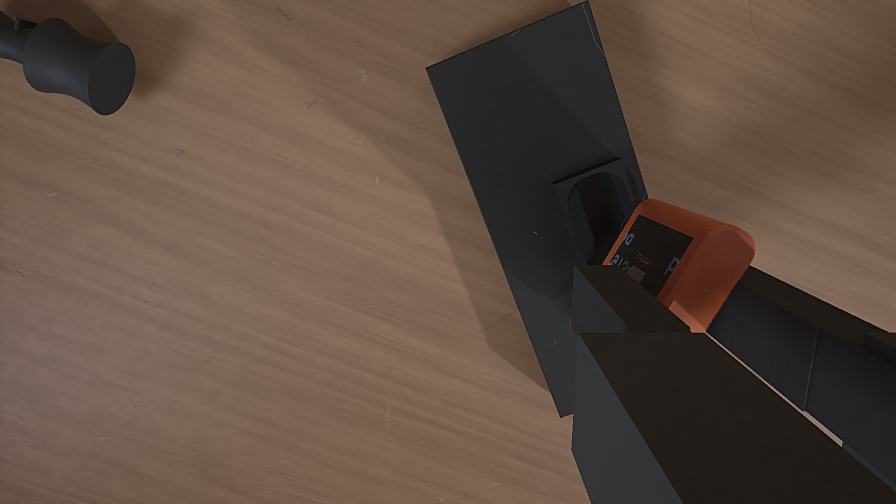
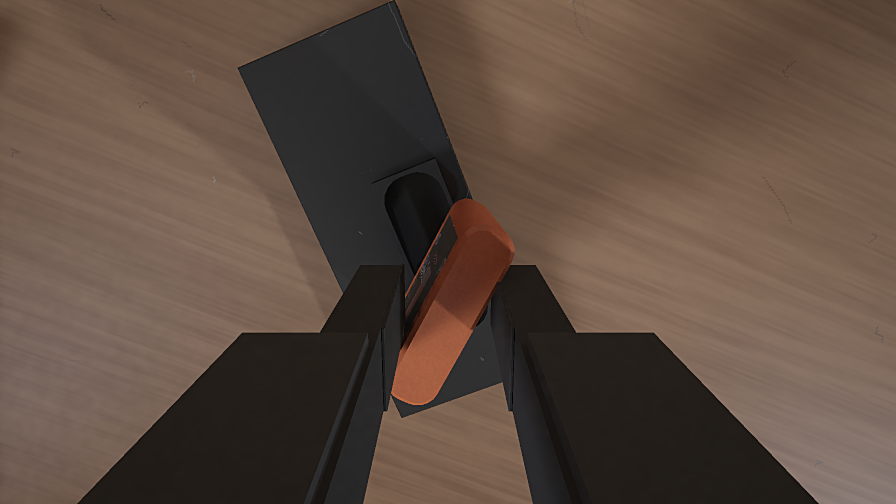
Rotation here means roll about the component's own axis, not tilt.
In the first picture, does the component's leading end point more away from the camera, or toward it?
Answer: away
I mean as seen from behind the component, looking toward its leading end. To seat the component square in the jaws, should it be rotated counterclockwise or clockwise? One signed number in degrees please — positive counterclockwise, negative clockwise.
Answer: 28
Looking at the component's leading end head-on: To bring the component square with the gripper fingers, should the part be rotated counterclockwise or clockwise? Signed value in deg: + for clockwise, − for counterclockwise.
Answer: 28
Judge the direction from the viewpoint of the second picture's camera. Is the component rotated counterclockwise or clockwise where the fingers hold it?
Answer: clockwise
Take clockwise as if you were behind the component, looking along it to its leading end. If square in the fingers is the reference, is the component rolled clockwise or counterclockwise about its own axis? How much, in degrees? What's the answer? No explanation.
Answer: clockwise, 28 degrees
